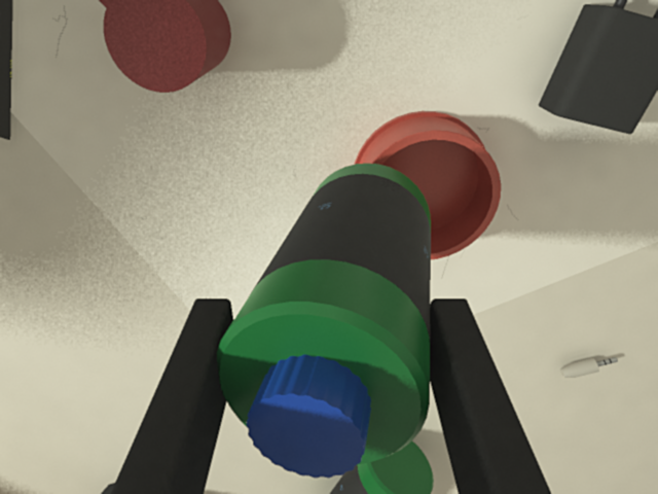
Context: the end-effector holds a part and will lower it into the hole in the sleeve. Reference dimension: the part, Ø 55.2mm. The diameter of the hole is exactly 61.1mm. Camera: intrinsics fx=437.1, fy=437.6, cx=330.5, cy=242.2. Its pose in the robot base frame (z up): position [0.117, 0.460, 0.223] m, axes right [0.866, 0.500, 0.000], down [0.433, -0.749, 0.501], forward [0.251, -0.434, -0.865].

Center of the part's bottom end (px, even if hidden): [368, 220]
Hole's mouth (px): [429, 201]
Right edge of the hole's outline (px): [491, 181]
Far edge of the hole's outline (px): [442, 251]
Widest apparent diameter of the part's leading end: 112 px
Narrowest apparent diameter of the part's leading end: 101 px
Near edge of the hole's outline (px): [413, 143]
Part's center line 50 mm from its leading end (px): [351, 279]
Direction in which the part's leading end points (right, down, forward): [0.20, -0.47, 0.86]
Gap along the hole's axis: 17.0 mm
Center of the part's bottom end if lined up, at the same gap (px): [436, 216]
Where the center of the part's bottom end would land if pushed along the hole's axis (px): [366, 204]
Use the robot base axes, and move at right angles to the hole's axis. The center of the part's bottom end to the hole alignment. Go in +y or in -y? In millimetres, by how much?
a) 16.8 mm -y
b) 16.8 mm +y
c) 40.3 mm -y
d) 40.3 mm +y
b
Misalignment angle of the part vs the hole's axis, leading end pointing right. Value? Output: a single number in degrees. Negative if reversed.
10
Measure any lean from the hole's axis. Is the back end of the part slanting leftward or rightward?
It slants leftward.
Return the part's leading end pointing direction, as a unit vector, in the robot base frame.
[0.19, 0.07, -0.98]
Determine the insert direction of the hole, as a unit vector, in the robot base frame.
[0.00, 0.00, -1.00]
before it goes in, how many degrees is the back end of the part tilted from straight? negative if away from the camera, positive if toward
+6°
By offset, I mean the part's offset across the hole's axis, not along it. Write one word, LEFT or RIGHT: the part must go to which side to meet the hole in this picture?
RIGHT
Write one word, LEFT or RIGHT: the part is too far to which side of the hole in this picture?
LEFT
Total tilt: 12 deg
